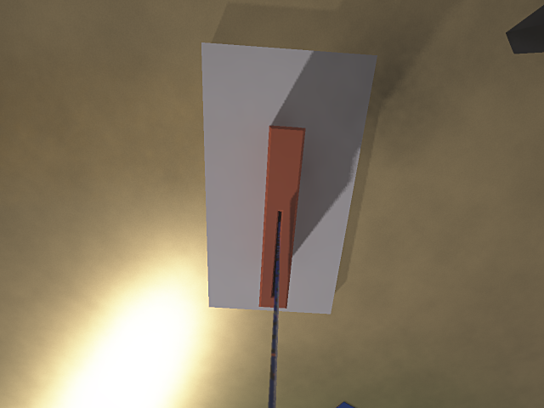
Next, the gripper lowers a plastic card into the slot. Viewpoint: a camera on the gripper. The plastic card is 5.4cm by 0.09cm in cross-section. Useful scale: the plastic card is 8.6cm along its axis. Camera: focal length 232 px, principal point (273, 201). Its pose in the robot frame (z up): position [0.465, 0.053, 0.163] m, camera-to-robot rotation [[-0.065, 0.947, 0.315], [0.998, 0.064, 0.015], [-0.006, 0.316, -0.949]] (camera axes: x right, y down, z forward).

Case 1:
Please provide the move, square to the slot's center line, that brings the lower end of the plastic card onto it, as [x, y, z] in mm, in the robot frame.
[-3.0, -1.3, 0.0]

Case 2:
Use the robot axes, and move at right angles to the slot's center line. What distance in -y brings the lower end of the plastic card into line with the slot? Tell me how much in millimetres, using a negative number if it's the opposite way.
1.3

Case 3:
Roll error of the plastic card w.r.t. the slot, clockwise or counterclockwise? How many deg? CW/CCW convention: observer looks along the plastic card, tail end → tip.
counterclockwise, 3°

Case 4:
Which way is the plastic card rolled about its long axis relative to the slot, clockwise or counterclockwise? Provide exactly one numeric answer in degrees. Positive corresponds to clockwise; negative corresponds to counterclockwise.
-3

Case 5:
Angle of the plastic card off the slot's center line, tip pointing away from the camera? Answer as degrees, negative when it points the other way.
0

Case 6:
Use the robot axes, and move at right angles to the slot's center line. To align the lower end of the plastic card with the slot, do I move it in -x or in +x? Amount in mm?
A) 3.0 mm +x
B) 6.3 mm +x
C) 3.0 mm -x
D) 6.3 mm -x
C

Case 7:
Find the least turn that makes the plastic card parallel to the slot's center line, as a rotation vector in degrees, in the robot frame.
[-2, 0, 0]

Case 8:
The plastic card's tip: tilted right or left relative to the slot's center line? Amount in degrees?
right, 2°

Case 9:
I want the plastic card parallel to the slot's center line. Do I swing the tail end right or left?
right

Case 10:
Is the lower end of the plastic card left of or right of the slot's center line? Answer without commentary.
right

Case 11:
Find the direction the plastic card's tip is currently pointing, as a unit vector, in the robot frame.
[0.00, 0.04, -1.00]

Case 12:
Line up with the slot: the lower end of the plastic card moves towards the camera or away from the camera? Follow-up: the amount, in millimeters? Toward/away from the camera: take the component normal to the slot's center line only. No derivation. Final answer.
towards, 3.1 mm
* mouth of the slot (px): (276, 257)
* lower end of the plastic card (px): (278, 267)
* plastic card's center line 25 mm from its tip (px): (277, 300)
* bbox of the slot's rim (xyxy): [272, 212, 281, 296]
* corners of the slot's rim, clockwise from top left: (278, 212), (281, 212), (274, 296), (272, 296)
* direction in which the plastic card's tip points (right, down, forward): [0.05, -0.31, 0.95]
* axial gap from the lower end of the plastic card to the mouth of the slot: 5.6 mm
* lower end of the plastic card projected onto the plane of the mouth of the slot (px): (278, 261)
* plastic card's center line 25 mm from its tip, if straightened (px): (279, 301)
